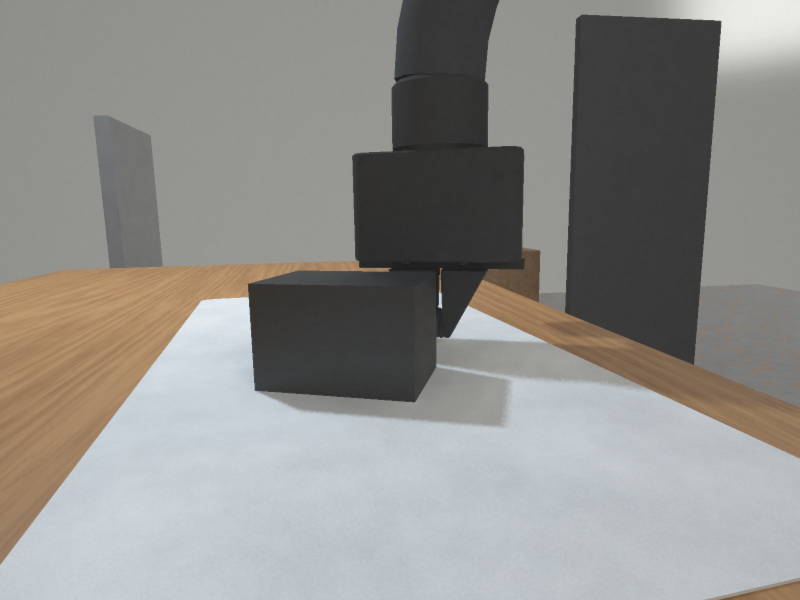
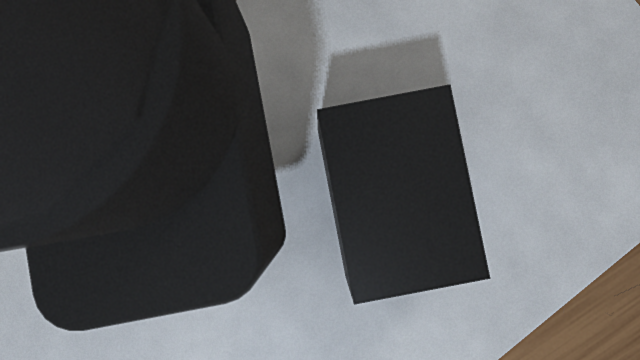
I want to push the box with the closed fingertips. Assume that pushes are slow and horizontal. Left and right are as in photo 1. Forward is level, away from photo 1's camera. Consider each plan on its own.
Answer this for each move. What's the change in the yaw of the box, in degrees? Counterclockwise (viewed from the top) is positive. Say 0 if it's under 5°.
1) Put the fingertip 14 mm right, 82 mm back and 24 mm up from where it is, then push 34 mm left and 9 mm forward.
0
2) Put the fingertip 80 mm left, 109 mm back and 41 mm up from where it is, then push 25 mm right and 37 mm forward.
0
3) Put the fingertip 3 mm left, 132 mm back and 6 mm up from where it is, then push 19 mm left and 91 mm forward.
75
